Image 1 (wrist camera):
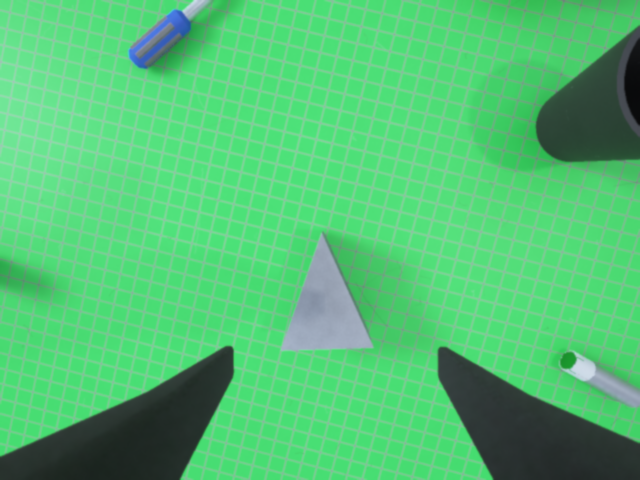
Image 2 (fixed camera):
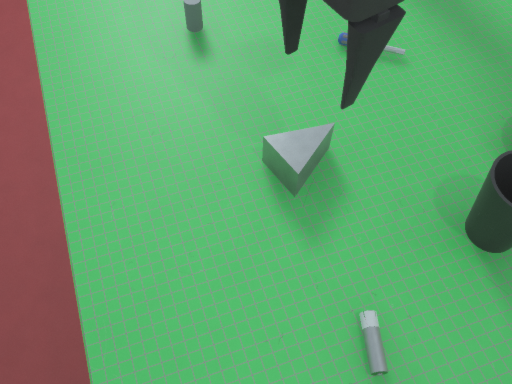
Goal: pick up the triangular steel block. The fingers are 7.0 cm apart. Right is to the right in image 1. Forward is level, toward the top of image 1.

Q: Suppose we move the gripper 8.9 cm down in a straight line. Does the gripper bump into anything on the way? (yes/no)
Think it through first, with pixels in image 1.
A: Path of the gripper's tip: (334, 361) to (334, 302)
Height above the table: 12.9 cm to 4.0 cm
Nothing is in the way.
Answer: no
